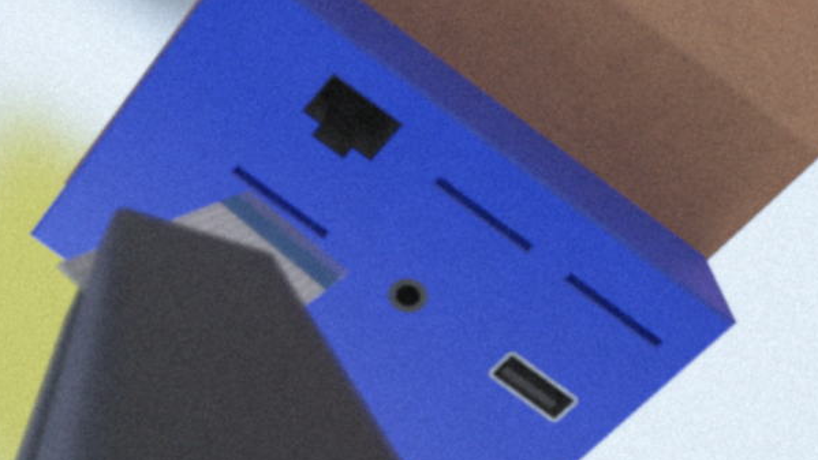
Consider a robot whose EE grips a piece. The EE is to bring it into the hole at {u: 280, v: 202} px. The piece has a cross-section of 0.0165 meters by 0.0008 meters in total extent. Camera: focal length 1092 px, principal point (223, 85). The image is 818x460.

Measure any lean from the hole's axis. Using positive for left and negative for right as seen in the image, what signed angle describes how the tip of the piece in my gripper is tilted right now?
-15.7°

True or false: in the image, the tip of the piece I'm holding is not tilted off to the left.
True

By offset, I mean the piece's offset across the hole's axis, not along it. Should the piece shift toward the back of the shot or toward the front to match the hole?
Toward the back

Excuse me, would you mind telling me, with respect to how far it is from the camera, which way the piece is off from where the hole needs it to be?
Too near the camera

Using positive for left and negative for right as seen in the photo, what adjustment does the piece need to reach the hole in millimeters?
+3.3 mm

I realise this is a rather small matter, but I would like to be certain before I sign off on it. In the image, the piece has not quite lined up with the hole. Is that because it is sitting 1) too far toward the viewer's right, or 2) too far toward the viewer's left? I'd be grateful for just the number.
1

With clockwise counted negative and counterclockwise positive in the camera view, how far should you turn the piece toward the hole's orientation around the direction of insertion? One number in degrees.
-4.6°

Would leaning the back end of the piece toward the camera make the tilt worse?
Yes

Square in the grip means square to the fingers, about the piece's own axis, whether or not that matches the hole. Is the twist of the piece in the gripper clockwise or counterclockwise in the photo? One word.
clockwise

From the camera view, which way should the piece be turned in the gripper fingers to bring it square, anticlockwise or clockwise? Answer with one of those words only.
anticlockwise
